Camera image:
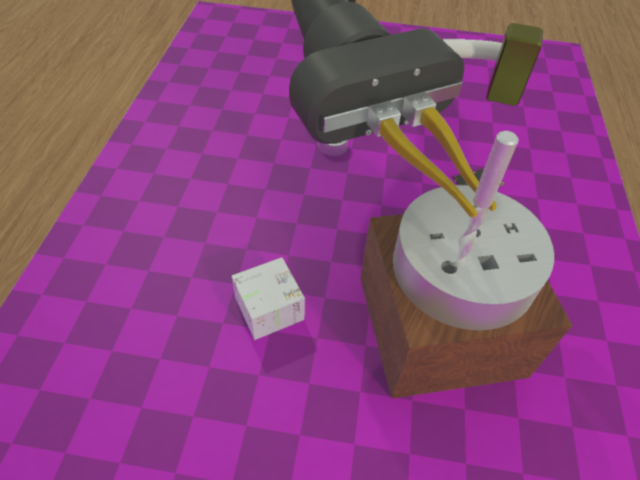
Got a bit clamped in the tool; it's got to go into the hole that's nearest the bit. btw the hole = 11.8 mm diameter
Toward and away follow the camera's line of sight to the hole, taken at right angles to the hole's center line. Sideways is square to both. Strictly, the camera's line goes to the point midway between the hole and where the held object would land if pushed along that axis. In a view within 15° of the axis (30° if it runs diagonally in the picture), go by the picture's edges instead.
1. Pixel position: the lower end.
(457,263)

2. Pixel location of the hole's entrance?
(449,267)

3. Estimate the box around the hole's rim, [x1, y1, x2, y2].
[440, 260, 457, 274]

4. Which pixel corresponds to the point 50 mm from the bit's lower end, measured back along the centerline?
(475,217)

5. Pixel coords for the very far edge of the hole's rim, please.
(451,261)

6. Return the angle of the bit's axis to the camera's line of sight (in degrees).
39°

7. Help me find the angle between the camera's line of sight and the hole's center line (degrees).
39°

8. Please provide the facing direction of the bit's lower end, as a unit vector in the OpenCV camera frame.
[-0.03, 0.63, 0.78]

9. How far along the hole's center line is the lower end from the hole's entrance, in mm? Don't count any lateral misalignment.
0.2 mm

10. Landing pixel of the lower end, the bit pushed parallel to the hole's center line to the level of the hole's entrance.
(457,263)

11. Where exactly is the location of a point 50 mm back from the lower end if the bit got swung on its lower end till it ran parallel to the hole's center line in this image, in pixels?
(476,217)

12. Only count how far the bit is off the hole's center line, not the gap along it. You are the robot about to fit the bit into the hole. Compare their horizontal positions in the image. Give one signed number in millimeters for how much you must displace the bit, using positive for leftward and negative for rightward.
+4.2 mm

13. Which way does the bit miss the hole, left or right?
right

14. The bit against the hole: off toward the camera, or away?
away

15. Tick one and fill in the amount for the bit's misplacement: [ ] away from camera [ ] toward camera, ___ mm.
Away from camera, 5.5 mm

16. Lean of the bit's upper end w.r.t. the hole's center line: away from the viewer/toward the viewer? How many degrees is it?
Toward, 1°

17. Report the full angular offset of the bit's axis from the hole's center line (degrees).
1°
